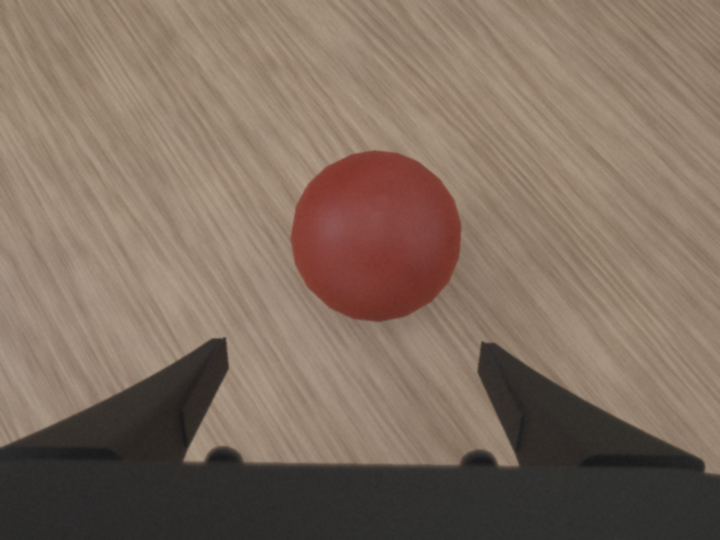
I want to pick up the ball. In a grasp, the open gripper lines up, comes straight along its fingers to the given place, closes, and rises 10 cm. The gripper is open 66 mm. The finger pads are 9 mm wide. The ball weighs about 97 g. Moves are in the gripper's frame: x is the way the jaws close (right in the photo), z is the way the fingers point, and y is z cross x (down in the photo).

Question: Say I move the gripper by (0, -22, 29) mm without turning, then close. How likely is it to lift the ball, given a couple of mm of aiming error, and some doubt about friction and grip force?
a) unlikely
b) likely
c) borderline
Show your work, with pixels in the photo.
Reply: Open fingertips: (249, 240) and (462, 244)
Their height above the table: 71 mm
Way in: clear.
Between the pads: nothing. They close 6 mm short of it.
Answer: a
